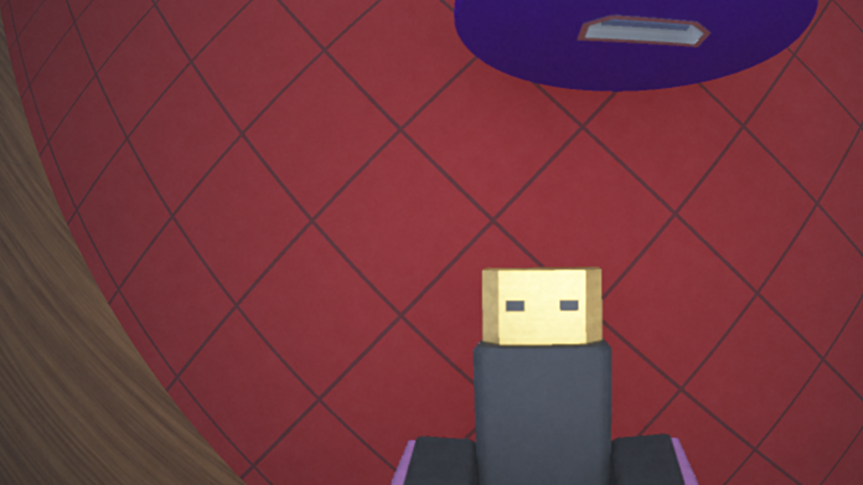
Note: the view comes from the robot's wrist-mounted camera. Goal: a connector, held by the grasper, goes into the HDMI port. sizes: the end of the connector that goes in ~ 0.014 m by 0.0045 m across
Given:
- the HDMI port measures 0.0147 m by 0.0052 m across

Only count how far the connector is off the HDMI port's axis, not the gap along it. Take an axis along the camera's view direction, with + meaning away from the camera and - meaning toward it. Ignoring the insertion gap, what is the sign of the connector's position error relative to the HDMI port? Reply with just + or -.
+
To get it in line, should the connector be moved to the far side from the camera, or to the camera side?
To the camera side, 3 mm.
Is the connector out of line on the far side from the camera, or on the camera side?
On the far side from the camera, 3 mm.
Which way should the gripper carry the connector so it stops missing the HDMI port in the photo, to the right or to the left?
It should carry it to the right.
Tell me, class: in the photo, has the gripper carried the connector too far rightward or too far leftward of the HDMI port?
It has carried it too far leftward.
